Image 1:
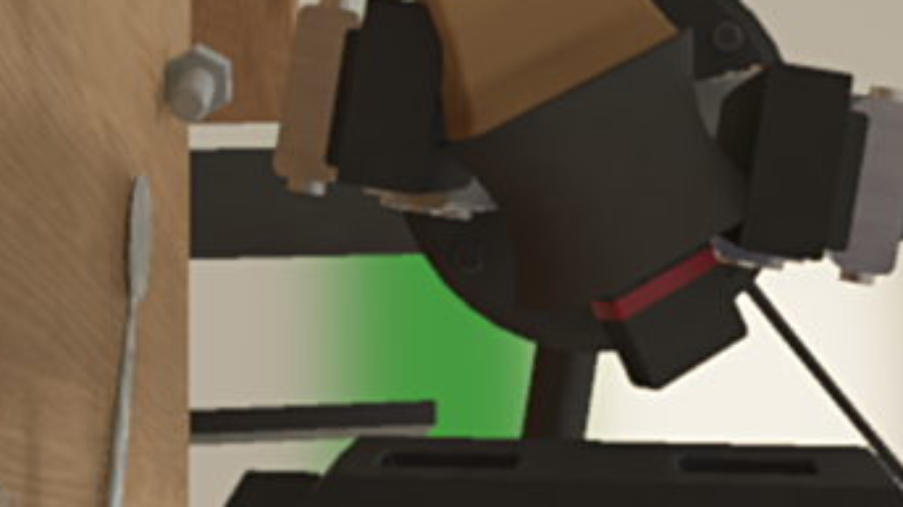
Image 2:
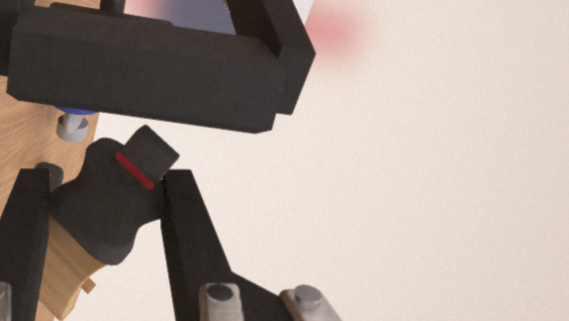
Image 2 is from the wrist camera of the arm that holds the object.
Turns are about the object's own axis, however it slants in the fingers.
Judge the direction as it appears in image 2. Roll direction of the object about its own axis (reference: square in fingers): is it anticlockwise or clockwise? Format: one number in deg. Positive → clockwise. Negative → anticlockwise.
29
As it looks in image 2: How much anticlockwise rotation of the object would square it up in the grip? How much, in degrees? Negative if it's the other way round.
29
